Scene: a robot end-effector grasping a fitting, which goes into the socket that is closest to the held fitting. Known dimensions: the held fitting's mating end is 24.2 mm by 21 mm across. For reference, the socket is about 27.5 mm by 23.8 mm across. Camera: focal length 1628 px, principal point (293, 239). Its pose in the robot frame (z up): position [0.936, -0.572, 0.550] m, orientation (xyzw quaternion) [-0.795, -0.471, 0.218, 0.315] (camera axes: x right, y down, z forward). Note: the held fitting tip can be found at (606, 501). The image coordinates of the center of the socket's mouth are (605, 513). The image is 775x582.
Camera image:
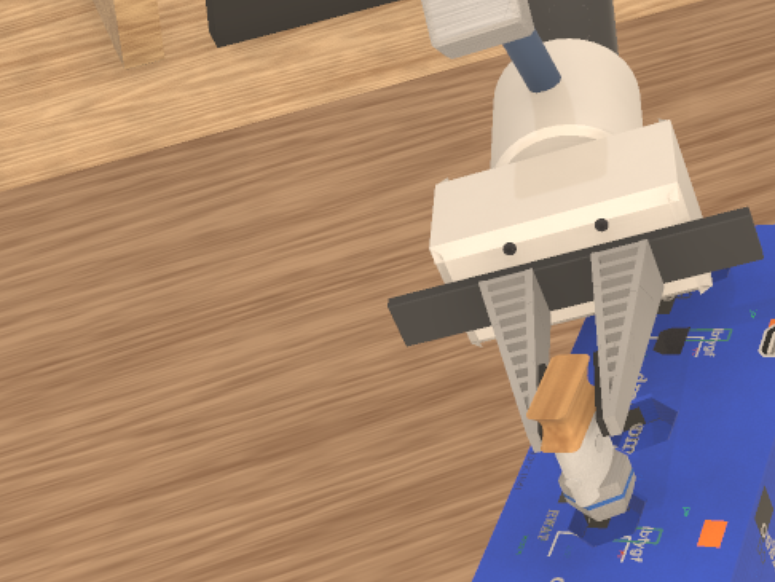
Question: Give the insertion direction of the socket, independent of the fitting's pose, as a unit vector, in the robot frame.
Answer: [0.31, 0.24, -0.92]

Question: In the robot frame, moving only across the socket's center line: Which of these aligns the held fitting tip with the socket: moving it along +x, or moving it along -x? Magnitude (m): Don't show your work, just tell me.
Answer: -x, 0.0021 m

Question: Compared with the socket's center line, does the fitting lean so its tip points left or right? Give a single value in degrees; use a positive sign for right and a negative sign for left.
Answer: -1

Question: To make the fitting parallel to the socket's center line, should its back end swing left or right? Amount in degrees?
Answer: left, 1°

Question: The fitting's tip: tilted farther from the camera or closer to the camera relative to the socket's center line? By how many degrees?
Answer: closer, 3°

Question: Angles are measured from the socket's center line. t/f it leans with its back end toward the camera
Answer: false

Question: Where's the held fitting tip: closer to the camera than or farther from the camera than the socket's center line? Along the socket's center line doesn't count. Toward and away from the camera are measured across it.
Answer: closer

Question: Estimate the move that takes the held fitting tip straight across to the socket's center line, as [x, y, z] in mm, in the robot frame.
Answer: [-2.1, -1.2, -1.0]

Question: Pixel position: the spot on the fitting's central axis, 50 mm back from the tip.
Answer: (559, 390)

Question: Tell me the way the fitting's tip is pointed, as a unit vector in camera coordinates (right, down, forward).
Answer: [0.39, 0.79, 0.48]

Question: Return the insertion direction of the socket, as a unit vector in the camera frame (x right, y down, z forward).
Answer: [0.40, 0.75, 0.52]

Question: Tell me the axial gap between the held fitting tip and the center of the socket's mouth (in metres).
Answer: 0.0067 m

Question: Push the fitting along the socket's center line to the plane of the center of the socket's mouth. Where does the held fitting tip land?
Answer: (612, 514)

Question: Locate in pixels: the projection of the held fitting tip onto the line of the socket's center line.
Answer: (599, 500)

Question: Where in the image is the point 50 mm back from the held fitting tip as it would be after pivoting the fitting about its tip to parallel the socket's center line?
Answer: (558, 396)
